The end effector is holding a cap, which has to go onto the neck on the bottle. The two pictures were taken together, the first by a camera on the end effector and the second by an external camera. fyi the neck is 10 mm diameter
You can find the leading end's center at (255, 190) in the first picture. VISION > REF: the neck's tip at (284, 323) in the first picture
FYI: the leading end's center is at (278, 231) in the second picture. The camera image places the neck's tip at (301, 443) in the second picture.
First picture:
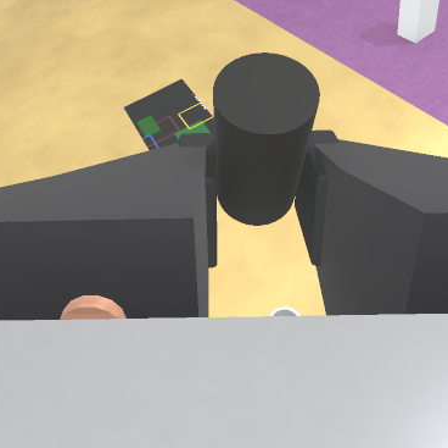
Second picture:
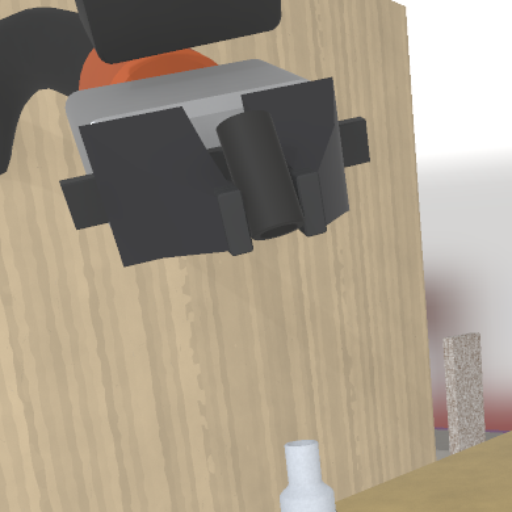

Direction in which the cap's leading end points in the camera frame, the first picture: [0.03, 0.55, 0.84]

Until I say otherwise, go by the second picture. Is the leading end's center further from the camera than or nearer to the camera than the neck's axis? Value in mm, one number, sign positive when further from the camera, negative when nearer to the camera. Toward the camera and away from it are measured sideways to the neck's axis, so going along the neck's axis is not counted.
-2

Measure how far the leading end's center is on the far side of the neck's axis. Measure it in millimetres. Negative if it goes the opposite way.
-2

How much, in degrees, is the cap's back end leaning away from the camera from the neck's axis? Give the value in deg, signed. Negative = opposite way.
7

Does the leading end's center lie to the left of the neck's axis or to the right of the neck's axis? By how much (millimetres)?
0 mm
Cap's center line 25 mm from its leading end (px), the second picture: (249, 140)
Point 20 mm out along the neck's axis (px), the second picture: (293, 376)
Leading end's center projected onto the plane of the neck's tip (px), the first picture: (284, 316)
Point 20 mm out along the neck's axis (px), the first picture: (277, 291)

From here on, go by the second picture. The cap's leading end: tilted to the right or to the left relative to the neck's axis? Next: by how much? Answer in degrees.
Right, 12 deg

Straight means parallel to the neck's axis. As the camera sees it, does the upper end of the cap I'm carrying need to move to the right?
Yes
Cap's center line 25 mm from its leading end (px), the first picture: (263, 111)
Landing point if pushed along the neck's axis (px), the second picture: (301, 444)

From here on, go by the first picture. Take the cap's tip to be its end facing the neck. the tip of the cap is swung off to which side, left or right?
left

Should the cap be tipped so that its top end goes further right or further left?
left
